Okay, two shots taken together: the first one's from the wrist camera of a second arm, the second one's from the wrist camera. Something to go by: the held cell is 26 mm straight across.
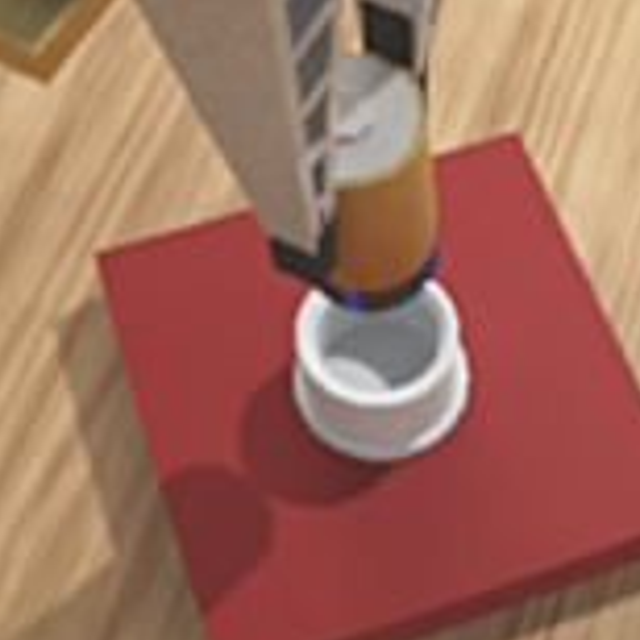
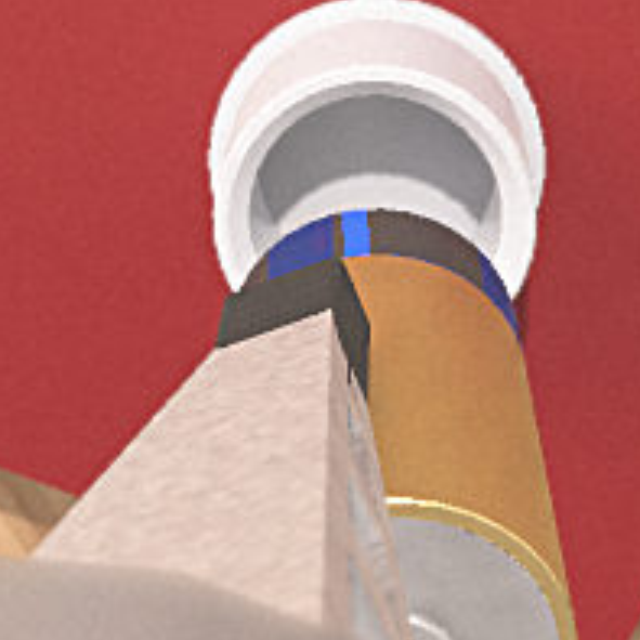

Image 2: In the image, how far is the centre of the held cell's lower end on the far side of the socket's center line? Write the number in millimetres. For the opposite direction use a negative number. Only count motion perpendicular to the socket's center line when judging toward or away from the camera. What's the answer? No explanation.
-0.1

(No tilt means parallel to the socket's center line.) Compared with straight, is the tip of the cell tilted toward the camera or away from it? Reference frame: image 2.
The tip is tilted 5° toward the camera.

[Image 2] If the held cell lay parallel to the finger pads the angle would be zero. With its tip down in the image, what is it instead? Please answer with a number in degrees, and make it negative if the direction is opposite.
-6
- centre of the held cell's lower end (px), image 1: x=371, y=251
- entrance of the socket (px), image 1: x=376, y=332
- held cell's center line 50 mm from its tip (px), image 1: x=347, y=116
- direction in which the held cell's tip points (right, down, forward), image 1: [-0.04, 0.57, 0.82]
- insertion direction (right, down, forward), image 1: [-0.08, 0.64, 0.76]
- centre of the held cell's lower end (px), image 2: x=373, y=339
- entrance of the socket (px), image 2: x=375, y=224
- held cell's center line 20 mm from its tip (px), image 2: x=379, y=449
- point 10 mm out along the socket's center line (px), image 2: x=374, y=256
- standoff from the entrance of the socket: 32.7 mm
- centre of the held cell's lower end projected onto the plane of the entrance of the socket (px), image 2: x=376, y=223
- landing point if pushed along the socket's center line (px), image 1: x=377, y=332

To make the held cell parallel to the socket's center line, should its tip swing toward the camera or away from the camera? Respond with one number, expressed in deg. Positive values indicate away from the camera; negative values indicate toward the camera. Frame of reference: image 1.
-5
